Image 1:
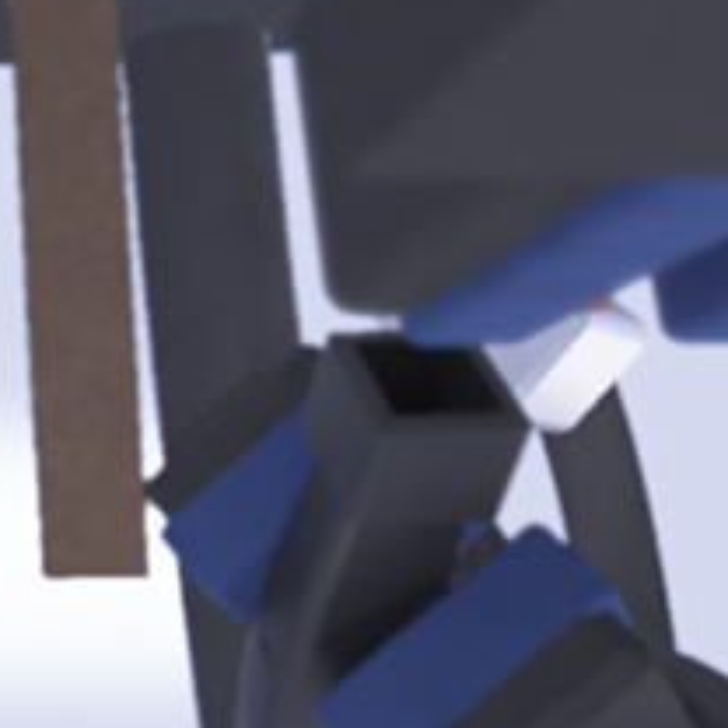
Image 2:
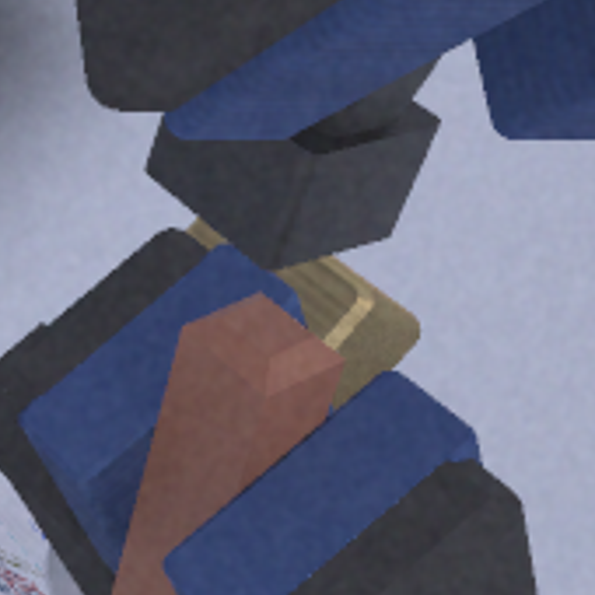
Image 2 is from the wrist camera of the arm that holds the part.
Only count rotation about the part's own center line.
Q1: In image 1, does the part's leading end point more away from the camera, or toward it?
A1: toward
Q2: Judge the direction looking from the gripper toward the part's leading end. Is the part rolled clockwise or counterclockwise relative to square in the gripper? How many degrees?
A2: counterclockwise, 23.2°
